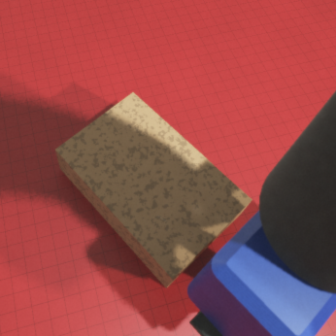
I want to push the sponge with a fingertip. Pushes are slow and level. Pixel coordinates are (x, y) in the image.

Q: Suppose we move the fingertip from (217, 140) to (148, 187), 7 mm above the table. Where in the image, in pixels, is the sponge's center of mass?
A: (148, 182)

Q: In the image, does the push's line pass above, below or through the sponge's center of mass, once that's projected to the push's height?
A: Through it

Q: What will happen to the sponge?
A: It slides along with almost no turn.
